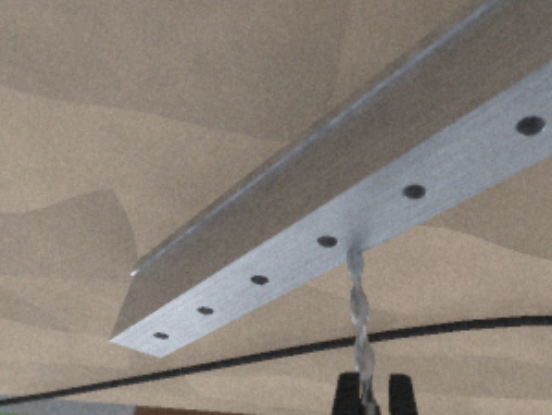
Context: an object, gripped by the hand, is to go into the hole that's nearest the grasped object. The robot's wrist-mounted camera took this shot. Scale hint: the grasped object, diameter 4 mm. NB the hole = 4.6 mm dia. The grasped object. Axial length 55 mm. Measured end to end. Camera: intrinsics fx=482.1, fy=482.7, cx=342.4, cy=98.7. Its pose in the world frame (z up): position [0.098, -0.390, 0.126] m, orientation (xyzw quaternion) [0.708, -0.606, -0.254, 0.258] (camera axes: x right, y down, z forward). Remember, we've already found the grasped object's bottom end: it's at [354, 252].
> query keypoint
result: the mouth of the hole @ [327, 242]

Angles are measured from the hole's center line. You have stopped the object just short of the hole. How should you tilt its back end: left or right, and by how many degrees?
Left, 7°
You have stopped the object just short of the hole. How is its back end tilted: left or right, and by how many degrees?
Right, 7°
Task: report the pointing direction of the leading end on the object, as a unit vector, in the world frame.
[0.00, 0.12, -0.99]
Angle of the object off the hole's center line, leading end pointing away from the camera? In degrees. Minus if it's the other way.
-1
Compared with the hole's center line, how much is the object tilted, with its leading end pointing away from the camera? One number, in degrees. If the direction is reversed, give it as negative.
-1
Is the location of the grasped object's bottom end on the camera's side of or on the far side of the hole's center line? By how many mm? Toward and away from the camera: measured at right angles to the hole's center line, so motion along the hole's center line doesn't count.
Far side, 2.9 mm
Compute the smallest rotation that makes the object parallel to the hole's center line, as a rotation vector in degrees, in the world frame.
[-7, 0, 0]
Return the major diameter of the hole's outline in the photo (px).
21 px
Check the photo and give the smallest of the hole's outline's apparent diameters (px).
11 px
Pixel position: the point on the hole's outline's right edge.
[337, 242]
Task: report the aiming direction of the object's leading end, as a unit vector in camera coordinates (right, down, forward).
[-0.07, -0.68, 0.73]
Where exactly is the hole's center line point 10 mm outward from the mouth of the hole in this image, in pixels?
[323, 285]
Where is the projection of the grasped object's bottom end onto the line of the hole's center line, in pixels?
[327, 243]
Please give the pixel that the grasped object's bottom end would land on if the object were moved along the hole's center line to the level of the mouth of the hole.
[354, 250]
